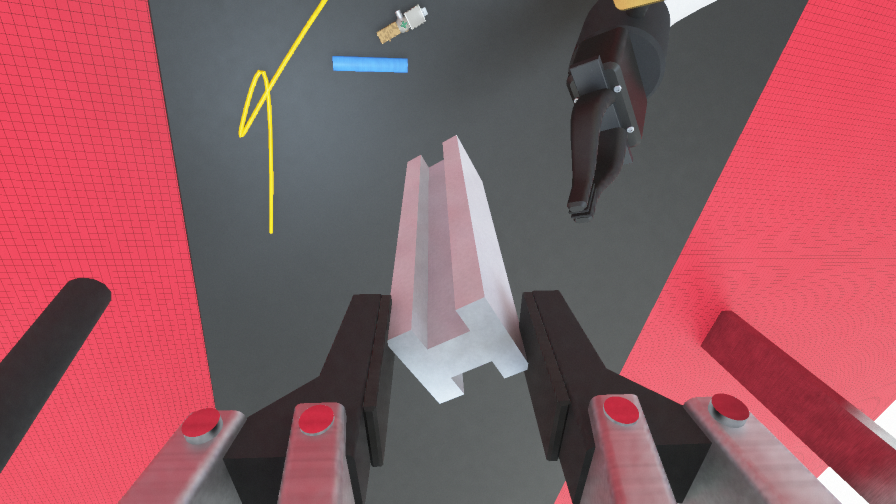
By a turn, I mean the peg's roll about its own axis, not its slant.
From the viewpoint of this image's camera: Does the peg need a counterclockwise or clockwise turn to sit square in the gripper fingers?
clockwise

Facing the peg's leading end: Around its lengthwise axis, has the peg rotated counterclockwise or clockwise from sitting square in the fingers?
clockwise

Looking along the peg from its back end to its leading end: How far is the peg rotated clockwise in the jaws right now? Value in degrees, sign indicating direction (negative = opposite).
-29

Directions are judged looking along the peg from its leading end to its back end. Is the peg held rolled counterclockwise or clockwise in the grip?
clockwise

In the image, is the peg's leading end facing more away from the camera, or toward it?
away
